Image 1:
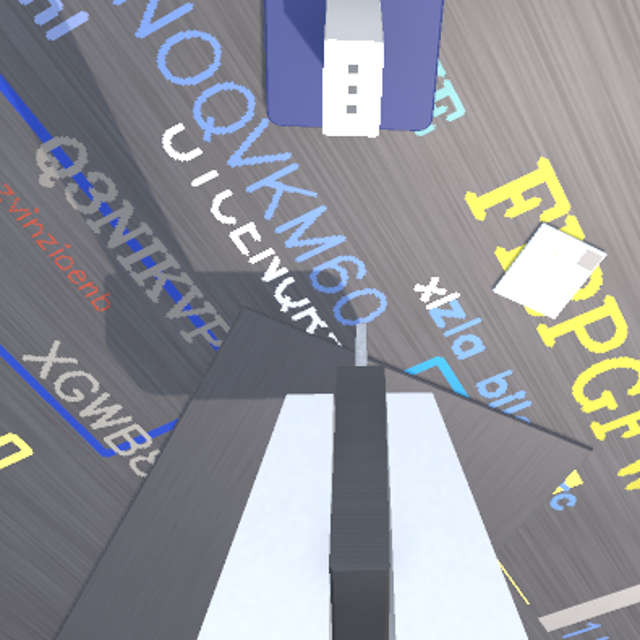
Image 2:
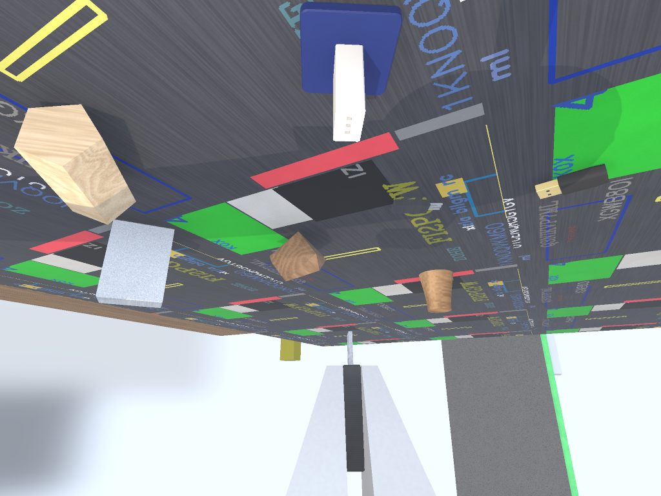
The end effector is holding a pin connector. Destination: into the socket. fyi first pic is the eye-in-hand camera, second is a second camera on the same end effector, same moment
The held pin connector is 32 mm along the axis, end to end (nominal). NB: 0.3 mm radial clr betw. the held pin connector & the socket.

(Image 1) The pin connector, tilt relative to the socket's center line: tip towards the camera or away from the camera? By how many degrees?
0°
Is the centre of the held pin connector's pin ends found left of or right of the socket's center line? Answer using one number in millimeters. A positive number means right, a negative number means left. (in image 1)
0.8
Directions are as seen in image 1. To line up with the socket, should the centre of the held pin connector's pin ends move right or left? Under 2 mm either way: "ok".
ok
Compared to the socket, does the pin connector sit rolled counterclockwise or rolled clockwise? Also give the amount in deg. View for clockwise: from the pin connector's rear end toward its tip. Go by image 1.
Counterclockwise, 3°
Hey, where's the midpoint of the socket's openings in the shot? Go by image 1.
[352, 89]
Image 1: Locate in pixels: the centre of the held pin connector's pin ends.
[361, 354]
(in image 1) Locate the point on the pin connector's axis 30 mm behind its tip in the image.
[360, 594]
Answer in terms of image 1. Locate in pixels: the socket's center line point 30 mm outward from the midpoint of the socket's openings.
[352, 175]
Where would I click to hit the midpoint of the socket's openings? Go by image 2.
[348, 126]
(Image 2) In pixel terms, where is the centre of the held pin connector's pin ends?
[349, 333]
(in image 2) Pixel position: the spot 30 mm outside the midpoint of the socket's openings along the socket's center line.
[349, 204]
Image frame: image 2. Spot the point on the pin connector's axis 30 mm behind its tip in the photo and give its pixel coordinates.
[353, 457]
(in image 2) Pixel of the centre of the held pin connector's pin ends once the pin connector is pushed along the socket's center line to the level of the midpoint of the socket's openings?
[346, 125]
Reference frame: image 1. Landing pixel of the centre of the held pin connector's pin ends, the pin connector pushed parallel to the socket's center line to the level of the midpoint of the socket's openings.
[357, 90]
